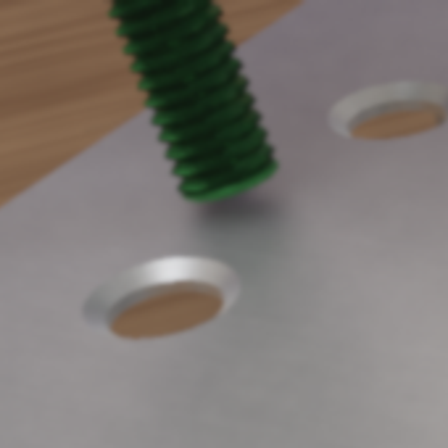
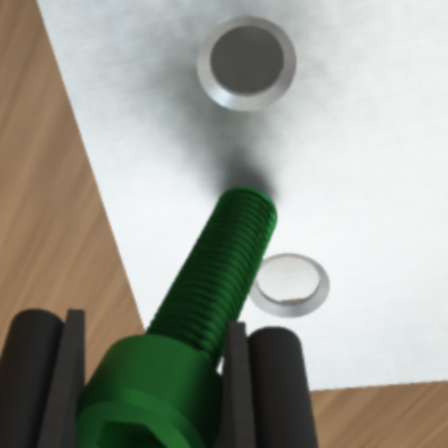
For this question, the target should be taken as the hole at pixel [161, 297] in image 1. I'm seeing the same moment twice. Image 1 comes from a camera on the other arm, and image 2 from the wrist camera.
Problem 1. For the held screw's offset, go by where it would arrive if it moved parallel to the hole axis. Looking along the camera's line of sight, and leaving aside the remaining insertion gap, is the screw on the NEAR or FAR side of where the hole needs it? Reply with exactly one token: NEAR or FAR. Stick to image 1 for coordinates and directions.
FAR
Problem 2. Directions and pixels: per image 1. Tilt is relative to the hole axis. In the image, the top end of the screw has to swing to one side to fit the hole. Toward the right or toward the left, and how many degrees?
Toward the right, 7°
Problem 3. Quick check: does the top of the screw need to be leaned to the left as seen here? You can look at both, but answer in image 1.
No.
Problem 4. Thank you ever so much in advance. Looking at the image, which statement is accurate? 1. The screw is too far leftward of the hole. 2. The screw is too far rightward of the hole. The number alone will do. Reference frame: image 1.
2
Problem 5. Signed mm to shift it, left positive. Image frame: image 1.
10 mm
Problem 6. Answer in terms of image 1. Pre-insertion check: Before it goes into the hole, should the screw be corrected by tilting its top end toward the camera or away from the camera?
Its top end should be tilted 10° toward the camera.
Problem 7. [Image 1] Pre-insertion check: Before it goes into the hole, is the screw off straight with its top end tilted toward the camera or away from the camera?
Its top end is tilted 10° away from the camera.
